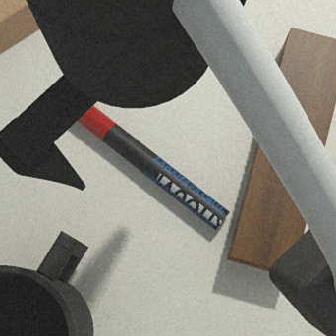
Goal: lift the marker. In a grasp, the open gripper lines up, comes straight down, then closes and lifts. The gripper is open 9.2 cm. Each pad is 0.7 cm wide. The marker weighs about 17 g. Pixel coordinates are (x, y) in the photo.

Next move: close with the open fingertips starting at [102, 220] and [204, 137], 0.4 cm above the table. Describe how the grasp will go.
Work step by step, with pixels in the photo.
Way in: clear.
The fingers overlap it by 1.3 cm from their tips.
Width at the pads: 1.6 cm
Once gripped, the pads press on it about 5° from head-on.
Weight: about 17 g
Center of mass: [142, 158], 1.6 cm horizontally from the middle of where it's gripped
The pads can hold that.
Answer: It's held firmly, and lifts cleanly.
